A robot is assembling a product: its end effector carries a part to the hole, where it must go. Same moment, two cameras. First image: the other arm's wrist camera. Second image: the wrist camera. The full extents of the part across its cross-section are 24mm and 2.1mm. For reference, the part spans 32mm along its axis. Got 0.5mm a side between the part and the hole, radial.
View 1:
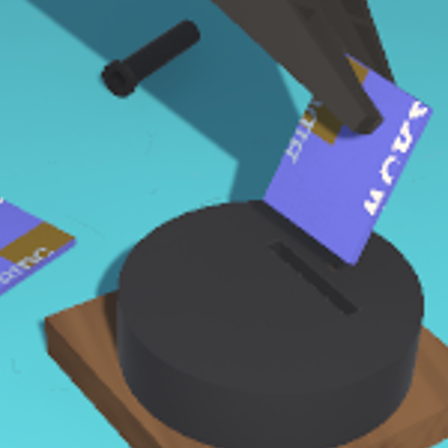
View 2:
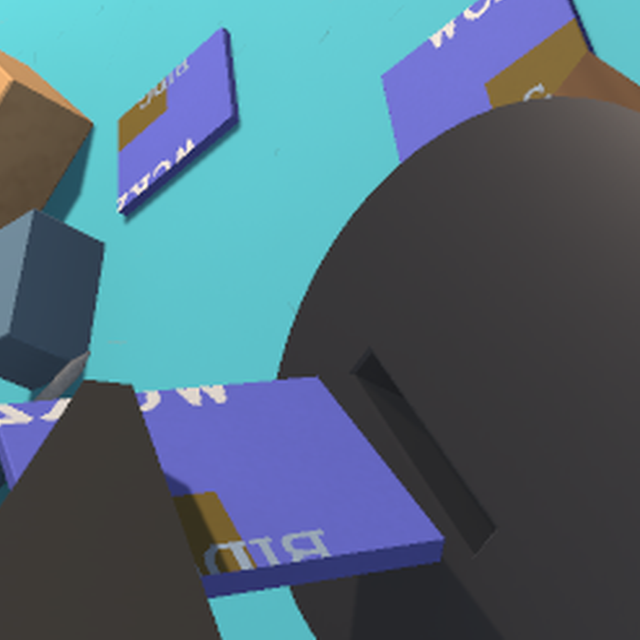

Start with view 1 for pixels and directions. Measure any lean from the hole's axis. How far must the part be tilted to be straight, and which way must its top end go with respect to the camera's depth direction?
20 degrees, top end toward the camera
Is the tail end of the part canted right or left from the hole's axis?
right
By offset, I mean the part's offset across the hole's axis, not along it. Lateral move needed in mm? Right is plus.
1.7 mm
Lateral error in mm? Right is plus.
-1.7 mm
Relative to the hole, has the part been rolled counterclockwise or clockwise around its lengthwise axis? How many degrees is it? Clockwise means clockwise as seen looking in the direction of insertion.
6° counterclockwise
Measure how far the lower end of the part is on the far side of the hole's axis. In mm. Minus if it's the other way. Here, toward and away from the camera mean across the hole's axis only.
3.9
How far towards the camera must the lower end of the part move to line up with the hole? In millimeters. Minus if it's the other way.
3.9
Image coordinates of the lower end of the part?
(307, 231)
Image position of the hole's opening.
(312, 275)
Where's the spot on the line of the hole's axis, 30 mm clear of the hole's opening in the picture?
(326, 141)
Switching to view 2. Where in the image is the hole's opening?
(416, 442)
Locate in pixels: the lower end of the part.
(374, 459)
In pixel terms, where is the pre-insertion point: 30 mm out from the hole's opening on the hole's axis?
(173, 331)
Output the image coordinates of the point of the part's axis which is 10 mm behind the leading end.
(272, 472)
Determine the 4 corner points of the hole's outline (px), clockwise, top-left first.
(369, 350), (493, 527), (472, 554), (351, 373)
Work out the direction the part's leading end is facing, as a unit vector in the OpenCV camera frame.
[0.92, 0.04, 0.39]
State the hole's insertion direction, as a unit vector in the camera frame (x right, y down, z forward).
[0.74, 0.48, 0.48]
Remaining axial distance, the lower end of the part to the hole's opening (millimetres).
7.2 mm
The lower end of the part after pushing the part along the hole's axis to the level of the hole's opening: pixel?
(428, 483)
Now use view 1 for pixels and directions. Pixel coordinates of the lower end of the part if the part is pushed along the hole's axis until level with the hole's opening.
(304, 262)
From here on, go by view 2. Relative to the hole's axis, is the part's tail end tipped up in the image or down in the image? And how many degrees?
26° down
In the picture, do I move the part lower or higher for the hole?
Move it higher in the picture.
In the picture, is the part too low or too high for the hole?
It's too low in the picture.
